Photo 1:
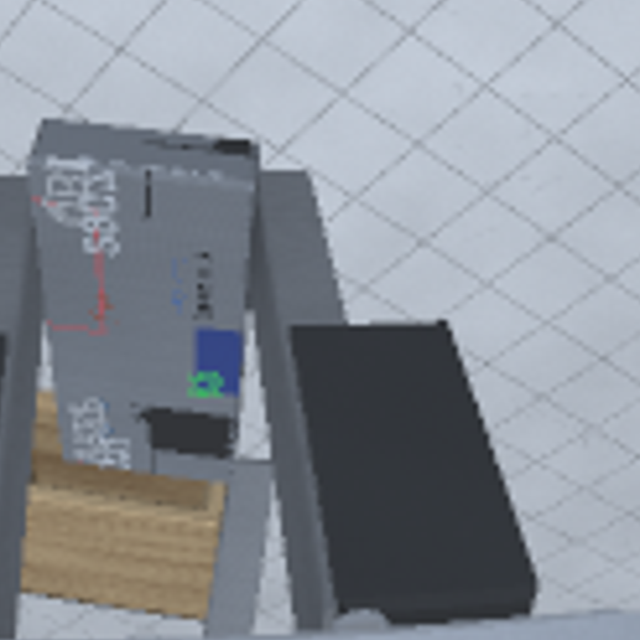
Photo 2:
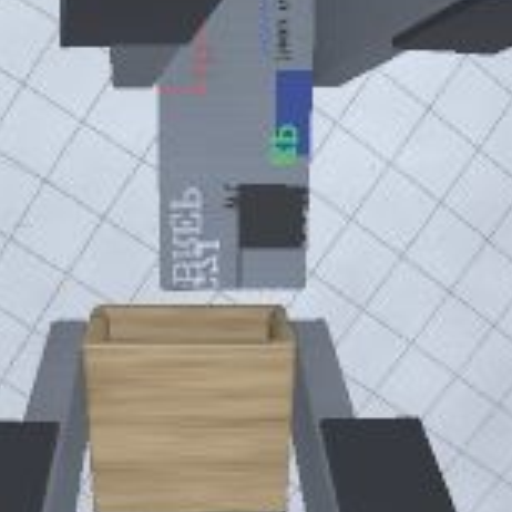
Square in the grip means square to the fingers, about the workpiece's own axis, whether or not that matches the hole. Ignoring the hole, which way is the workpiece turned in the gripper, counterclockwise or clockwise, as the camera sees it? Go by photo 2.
It's turned clockwise in the gripper.
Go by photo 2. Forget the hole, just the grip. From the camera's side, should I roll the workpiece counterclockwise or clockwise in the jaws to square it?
counterclockwise
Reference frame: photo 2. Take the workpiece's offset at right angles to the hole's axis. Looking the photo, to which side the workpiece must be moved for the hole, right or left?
Left
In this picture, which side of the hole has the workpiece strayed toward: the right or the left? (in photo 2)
It has strayed toward the right.
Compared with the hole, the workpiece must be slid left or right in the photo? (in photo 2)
Left
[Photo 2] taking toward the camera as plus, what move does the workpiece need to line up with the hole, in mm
-5.4 mm
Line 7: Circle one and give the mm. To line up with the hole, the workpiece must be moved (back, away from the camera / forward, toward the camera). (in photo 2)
Back, away from the camera, 5.4 mm
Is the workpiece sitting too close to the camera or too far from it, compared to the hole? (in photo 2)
Too close
